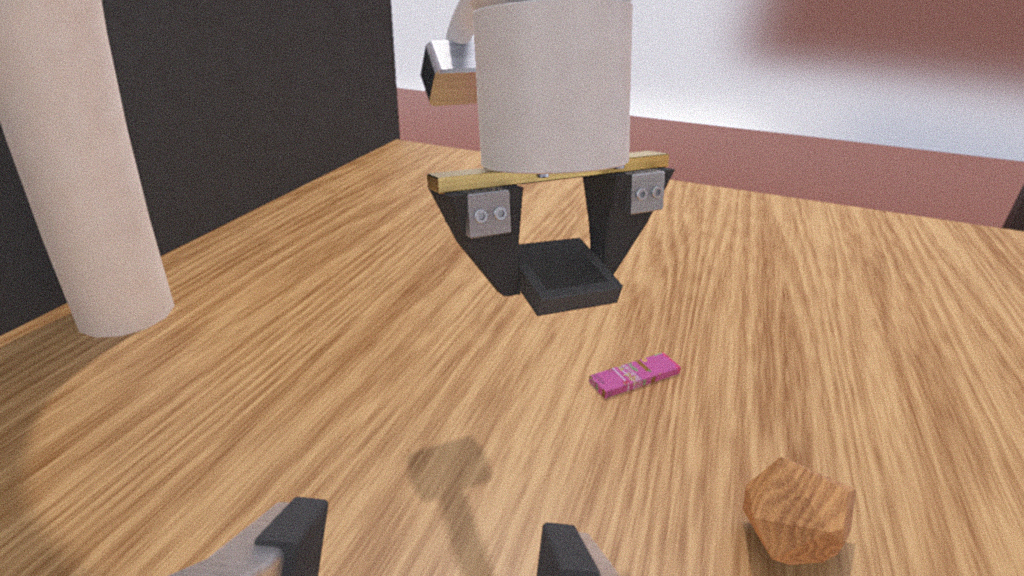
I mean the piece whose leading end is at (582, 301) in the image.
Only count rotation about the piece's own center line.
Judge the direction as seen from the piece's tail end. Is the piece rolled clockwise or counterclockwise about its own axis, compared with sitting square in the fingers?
counterclockwise

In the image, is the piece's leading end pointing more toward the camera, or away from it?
toward

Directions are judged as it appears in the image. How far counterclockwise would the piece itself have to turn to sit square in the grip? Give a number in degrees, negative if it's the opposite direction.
3.2
